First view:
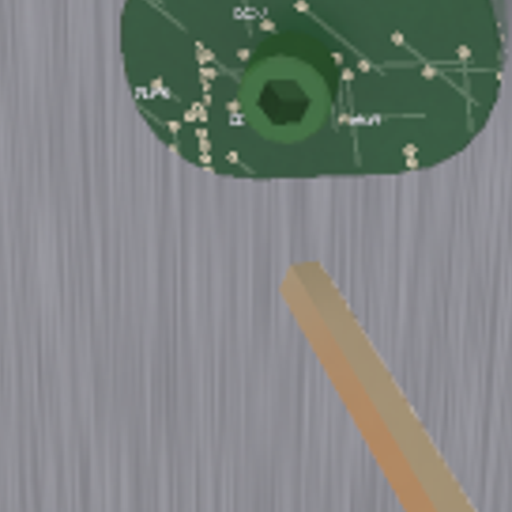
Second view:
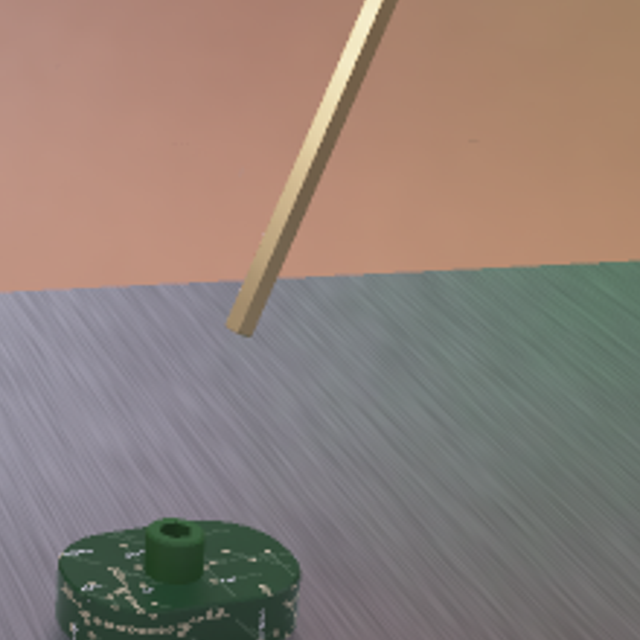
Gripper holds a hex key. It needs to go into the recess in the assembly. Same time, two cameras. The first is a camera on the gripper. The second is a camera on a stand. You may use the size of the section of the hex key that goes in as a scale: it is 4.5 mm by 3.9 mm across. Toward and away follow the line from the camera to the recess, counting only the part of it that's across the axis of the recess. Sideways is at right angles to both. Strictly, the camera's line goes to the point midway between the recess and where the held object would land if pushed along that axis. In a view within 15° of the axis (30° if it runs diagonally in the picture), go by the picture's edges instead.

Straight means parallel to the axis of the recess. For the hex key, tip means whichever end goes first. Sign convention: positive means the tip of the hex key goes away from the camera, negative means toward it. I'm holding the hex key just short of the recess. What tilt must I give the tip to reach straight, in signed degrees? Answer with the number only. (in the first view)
-10

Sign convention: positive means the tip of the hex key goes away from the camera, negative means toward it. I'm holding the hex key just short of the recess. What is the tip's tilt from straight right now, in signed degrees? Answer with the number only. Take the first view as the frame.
10

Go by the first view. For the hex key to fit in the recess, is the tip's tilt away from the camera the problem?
Yes

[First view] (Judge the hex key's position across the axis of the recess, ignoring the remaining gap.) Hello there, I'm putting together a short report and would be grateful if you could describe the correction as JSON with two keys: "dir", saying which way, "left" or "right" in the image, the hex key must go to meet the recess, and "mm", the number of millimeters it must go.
{"dir": "left", "mm": 6.8}

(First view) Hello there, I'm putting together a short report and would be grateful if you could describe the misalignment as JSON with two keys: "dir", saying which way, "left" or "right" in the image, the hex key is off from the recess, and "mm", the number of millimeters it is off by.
{"dir": "right", "mm": 6.8}

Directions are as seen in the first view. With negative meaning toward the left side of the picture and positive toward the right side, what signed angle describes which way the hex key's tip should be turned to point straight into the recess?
+20°

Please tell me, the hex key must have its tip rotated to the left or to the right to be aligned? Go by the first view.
To the right.
